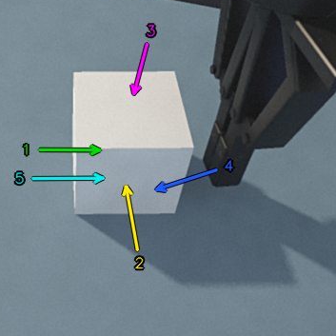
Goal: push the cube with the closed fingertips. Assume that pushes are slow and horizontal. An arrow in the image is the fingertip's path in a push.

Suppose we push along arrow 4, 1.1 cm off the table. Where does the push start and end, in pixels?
From (216, 170) to (156, 189)

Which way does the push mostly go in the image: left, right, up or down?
left

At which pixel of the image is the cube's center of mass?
(124, 142)

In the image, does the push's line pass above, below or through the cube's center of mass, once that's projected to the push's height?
Below it

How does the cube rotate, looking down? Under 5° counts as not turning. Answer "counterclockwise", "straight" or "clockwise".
clockwise
